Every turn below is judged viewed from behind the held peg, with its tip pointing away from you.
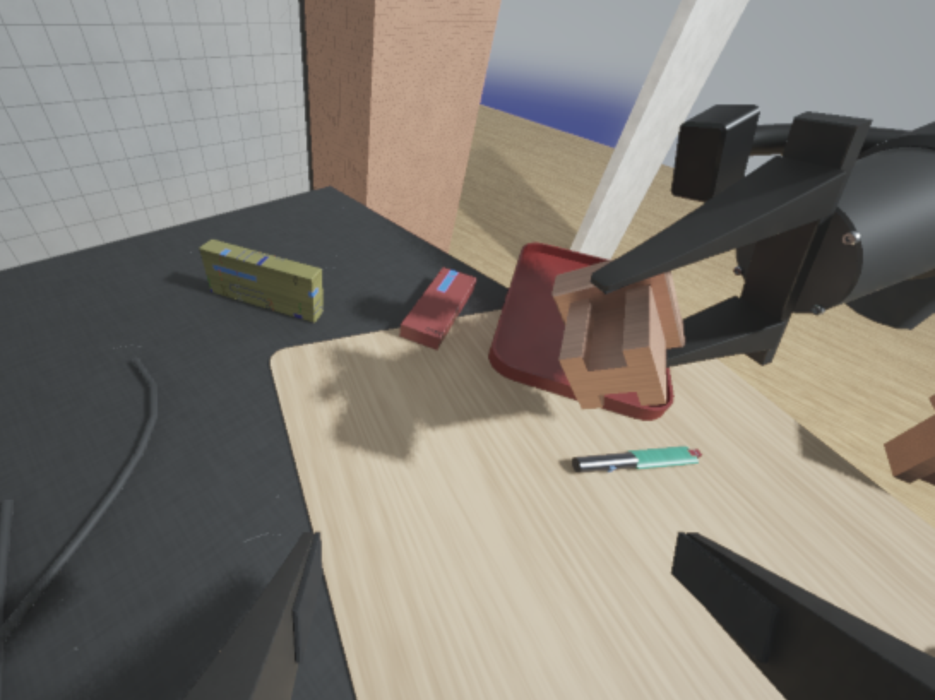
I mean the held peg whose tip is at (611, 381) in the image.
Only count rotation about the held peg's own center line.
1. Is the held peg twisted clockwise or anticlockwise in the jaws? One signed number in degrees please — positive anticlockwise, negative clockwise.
-15
